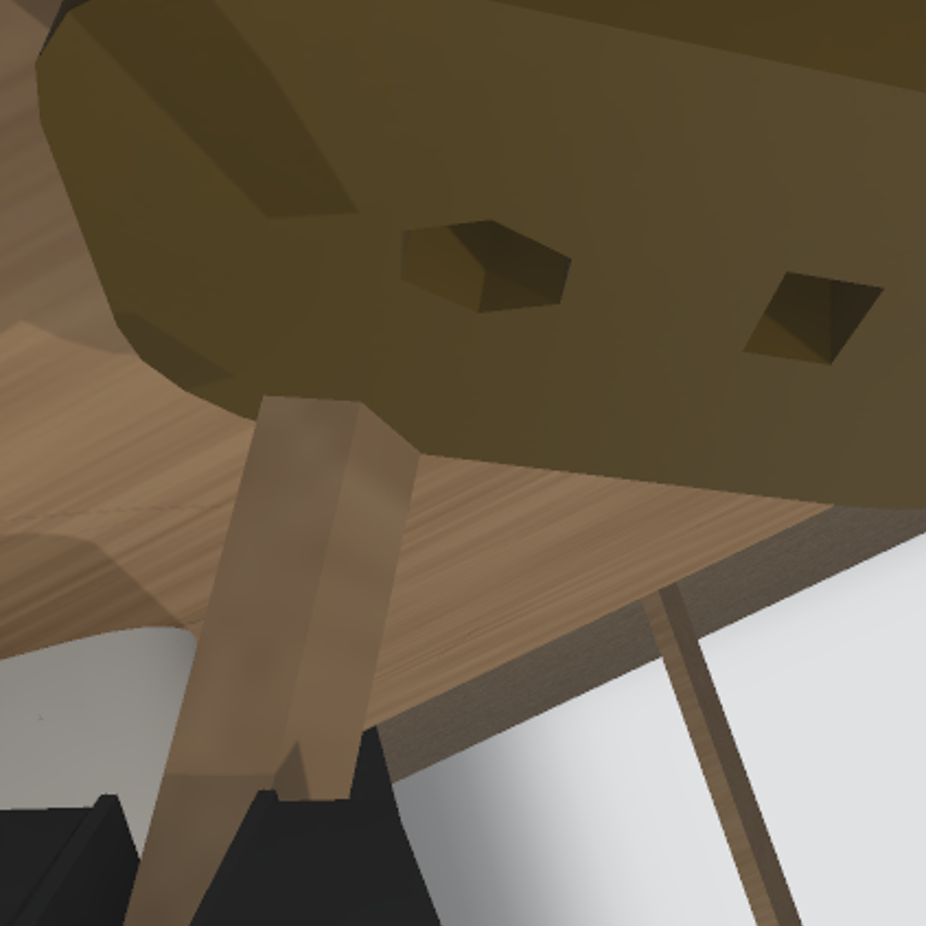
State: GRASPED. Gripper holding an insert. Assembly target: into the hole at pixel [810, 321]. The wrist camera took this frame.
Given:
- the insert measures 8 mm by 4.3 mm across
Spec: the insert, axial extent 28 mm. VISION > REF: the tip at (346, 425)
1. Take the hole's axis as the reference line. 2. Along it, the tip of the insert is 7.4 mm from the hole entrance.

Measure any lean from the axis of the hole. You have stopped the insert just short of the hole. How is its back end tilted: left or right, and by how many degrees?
Left, 2°
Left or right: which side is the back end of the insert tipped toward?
Left
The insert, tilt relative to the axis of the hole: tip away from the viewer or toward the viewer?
toward
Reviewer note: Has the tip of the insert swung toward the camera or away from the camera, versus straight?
The tip has swung 8° toward the camera.
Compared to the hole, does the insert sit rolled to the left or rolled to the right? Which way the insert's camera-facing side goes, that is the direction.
left
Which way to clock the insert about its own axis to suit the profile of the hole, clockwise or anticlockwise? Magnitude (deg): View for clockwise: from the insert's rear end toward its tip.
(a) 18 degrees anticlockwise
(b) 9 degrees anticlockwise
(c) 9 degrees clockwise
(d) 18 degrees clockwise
d
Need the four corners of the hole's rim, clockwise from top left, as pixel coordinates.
(786, 271), (884, 288), (830, 365), (742, 351)
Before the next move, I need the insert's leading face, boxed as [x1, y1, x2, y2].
[263, 395, 420, 452]
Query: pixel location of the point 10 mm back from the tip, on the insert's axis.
(294, 649)
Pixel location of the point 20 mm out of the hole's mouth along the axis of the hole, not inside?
(804, 730)
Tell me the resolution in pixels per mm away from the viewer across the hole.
10.1
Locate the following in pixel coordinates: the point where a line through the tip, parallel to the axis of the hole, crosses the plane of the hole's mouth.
(377, 287)
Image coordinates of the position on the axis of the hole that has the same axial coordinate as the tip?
(808, 456)
